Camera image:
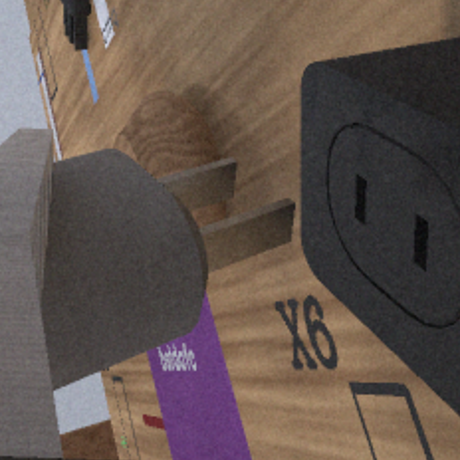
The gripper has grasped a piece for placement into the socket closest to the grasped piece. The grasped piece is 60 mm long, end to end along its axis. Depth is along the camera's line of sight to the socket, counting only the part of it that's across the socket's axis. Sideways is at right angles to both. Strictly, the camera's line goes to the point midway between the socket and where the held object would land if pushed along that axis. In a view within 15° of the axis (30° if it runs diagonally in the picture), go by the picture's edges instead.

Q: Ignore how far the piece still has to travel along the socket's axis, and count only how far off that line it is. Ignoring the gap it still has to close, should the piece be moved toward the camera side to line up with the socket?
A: Yes
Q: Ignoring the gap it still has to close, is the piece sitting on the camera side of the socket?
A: No
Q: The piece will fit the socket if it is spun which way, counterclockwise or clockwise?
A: counterclockwise
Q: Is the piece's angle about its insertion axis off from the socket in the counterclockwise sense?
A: No.
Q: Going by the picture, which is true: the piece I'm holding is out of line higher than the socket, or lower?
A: higher
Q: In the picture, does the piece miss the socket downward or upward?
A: It misses upward in the picture.
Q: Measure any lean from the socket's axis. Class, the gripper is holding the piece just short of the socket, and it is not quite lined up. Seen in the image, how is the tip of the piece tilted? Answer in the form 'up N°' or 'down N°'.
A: up 5°
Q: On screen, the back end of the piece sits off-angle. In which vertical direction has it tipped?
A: Down
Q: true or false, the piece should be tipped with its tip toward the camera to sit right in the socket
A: true
